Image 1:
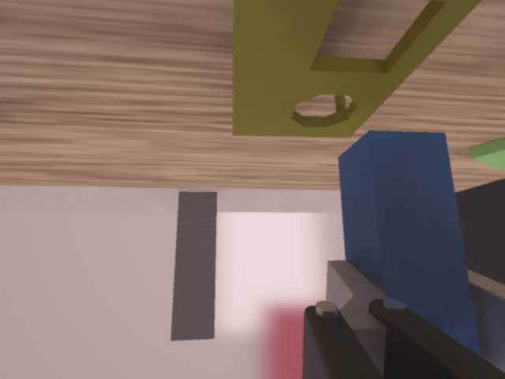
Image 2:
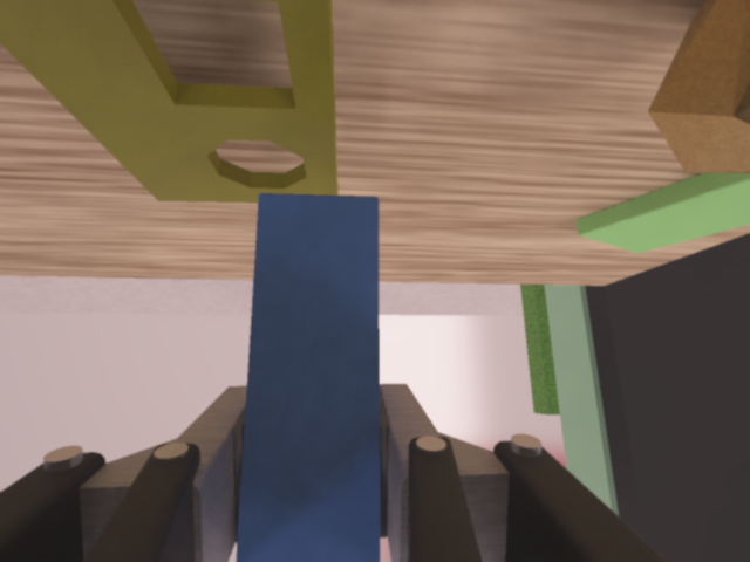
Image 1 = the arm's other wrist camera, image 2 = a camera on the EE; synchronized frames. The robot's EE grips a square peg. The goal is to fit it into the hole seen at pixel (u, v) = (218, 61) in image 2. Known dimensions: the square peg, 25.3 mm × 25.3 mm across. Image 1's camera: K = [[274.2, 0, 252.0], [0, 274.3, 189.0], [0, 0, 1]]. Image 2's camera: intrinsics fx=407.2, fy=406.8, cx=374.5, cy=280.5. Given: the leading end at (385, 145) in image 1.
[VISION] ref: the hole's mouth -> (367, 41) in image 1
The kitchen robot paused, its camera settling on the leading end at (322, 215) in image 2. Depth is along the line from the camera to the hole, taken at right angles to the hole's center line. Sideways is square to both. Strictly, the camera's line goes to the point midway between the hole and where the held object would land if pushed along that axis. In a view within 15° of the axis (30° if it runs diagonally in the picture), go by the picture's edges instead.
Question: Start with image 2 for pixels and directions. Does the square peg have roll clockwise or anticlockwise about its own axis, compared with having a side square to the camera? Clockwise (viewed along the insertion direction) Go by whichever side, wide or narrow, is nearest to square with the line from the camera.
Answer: Anticlockwise

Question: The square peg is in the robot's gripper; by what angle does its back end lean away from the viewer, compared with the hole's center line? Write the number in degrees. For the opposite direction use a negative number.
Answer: 2.4

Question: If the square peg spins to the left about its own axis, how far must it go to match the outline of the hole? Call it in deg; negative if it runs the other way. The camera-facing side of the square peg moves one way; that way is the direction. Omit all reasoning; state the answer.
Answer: 0.0

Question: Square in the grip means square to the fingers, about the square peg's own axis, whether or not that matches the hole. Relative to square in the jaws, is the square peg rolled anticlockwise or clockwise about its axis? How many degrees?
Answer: 0.0 degrees

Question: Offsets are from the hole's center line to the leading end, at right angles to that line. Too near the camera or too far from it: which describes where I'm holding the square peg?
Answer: Too far from it.

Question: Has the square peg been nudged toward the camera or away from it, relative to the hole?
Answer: Away from it
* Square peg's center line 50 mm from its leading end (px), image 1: (401, 292)
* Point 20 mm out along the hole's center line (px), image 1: (377, 106)
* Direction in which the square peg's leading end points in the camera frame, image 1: [0.00, -0.98, 0.21]
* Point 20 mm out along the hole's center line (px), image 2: (209, 157)
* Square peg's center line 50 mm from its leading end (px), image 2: (316, 433)
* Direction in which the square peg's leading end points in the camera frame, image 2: [0.00, -0.98, 0.21]
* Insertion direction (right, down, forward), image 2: [-0.01, -0.97, 0.25]
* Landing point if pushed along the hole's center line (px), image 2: (323, 148)
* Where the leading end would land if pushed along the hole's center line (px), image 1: (378, 100)

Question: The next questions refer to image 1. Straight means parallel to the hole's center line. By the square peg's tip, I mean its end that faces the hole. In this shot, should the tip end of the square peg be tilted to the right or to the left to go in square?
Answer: It should be tilted to the left.
